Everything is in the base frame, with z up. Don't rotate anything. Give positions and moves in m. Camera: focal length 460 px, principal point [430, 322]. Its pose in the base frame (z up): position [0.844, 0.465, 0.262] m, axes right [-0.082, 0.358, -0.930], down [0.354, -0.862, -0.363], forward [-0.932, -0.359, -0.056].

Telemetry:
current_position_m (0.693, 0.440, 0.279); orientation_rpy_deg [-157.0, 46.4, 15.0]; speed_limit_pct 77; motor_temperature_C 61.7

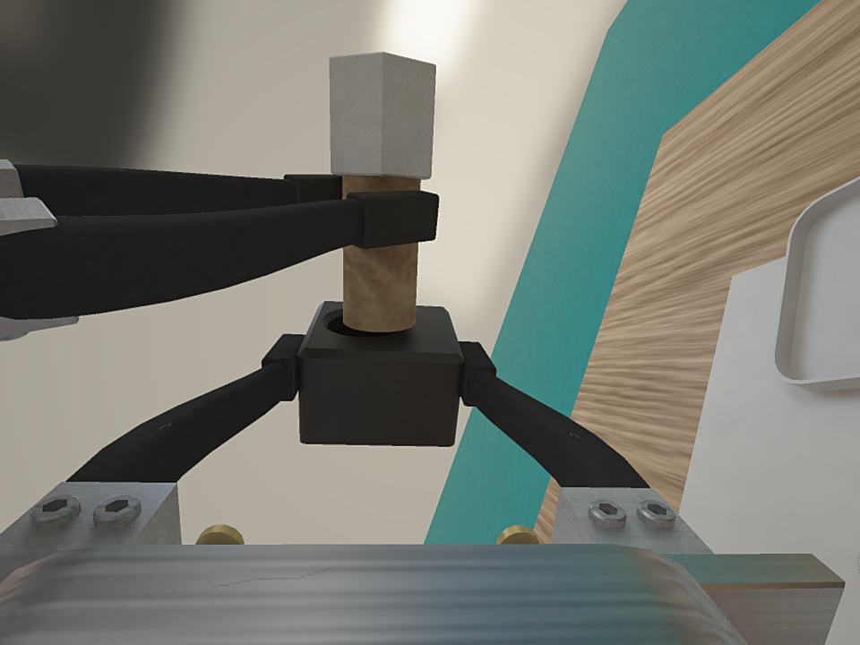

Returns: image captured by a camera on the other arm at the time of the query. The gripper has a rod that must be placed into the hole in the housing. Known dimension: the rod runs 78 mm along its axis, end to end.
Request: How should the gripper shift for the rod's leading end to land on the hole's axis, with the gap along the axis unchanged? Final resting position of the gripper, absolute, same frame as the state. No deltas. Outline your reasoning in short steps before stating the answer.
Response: Now at (0.693, 0.440, 0.279)
Move by (-0.004, -0.002, 0.006)
x: 0.693 - 0.004 = 0.689
y: 0.440 - 0.002 = 0.438
z: 0.279 + 0.006 = 0.285
=> (0.689, 0.438, 0.285)
